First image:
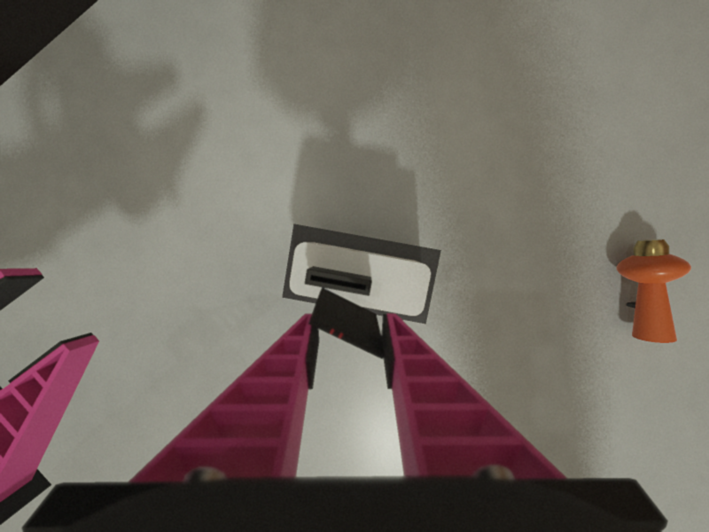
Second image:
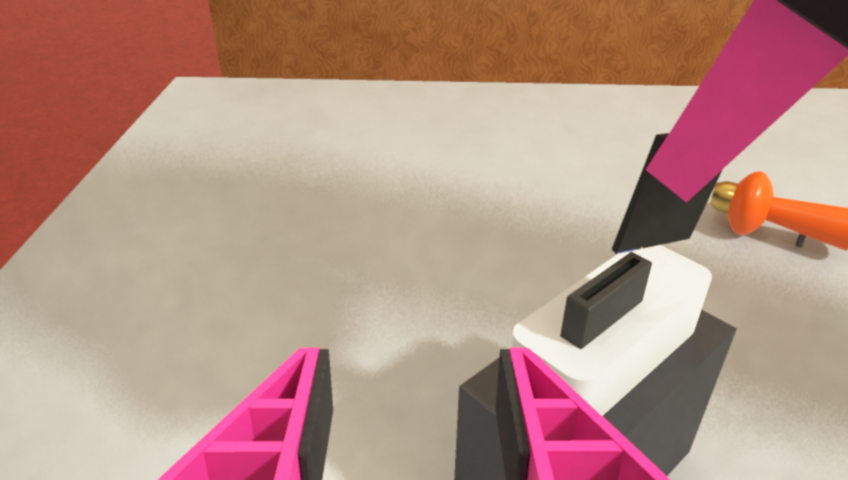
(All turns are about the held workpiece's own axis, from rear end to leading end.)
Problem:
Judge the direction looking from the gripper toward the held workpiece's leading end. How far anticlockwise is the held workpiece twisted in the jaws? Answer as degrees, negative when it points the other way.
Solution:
-27
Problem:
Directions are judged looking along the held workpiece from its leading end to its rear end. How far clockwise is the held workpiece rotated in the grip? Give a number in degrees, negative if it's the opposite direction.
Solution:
-27
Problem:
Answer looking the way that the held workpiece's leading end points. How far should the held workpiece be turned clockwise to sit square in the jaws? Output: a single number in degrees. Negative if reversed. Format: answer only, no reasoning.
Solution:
-27
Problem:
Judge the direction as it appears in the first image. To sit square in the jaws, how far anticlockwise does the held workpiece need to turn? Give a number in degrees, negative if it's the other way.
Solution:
+27
